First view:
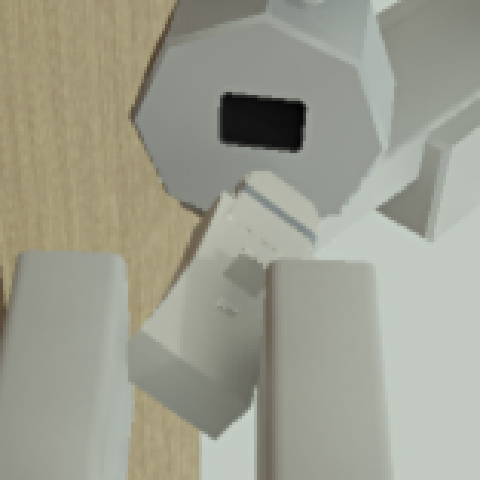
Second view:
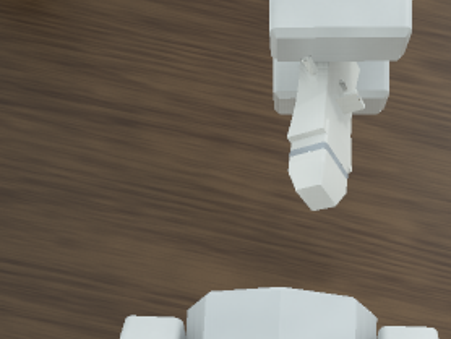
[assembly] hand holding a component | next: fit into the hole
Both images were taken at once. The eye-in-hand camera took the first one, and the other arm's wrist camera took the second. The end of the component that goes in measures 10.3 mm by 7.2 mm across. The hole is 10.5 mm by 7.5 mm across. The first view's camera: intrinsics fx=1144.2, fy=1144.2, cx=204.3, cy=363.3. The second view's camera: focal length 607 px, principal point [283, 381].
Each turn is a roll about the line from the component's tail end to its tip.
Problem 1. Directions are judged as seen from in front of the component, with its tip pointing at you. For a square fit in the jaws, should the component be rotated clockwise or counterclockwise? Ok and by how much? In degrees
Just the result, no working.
clockwise, 30 degrees

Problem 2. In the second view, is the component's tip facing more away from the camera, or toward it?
toward

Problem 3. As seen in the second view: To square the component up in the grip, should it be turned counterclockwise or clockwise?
clockwise

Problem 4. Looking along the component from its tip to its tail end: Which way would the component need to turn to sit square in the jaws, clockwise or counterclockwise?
clockwise
